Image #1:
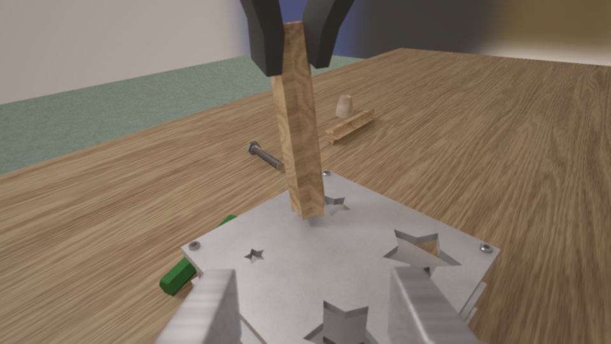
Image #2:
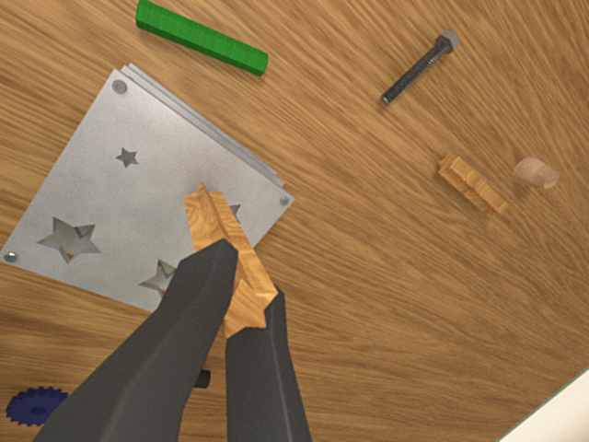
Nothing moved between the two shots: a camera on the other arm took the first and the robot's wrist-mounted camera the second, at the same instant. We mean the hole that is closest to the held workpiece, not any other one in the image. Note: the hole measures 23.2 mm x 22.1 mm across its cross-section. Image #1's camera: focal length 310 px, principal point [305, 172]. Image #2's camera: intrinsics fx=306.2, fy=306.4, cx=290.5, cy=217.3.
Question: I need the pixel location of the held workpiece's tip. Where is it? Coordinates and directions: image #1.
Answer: [310, 211]

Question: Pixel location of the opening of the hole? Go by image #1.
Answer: [333, 204]

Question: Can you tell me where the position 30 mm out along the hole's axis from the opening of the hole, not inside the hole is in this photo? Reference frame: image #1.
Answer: [334, 164]

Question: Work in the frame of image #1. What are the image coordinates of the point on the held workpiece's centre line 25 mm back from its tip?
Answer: [305, 174]

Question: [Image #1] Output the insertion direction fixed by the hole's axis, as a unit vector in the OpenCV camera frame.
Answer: [0.02, 0.86, 0.50]

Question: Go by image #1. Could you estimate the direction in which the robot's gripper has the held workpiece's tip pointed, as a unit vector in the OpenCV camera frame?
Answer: [0.12, 0.90, 0.41]

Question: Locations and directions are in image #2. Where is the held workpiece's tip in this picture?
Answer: [203, 199]

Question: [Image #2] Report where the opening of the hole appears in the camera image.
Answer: [225, 215]

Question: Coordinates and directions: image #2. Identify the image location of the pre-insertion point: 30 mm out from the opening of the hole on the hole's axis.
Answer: [230, 240]

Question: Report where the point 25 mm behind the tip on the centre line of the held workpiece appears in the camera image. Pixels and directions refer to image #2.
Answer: [208, 214]

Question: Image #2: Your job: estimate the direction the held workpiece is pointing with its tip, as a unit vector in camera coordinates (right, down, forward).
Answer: [-0.36, -0.37, 0.85]

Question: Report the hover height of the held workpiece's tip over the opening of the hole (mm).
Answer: 3.3

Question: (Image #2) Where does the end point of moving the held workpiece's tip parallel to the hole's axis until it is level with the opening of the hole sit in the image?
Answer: [202, 197]

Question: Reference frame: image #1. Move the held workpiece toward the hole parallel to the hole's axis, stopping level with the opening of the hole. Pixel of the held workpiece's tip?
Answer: [310, 215]

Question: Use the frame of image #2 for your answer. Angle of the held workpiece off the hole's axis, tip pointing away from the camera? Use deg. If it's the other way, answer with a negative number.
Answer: 6

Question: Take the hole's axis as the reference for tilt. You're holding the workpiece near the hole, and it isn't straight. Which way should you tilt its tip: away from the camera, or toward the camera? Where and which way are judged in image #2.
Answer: toward

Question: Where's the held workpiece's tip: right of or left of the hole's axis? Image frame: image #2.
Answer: left

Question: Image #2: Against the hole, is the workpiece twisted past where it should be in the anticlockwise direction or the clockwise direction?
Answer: clockwise

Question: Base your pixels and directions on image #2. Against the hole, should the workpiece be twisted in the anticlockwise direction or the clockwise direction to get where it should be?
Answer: anticlockwise

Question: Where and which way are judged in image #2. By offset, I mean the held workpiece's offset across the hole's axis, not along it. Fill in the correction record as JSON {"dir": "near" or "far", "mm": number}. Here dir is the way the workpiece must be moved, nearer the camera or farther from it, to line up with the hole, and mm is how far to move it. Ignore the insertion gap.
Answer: {"dir": "far", "mm": 14.5}

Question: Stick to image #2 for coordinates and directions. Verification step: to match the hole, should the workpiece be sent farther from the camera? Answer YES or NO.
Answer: YES

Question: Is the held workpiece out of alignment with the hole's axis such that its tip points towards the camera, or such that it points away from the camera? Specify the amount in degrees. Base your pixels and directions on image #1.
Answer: 5° towards

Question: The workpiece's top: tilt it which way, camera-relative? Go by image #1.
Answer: Toward the camera.
